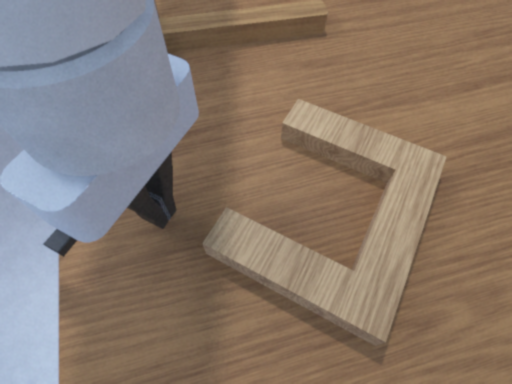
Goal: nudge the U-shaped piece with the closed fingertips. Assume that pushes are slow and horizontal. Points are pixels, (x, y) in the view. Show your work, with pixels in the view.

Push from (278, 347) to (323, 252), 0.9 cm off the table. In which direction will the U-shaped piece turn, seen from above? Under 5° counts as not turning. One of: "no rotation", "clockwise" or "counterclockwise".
Center of mass: (346, 210)
Looking along the push, its line passes 0.2 cm left of the center of mass.
That leaves almost no lever to turn it.
Answer: no rotation
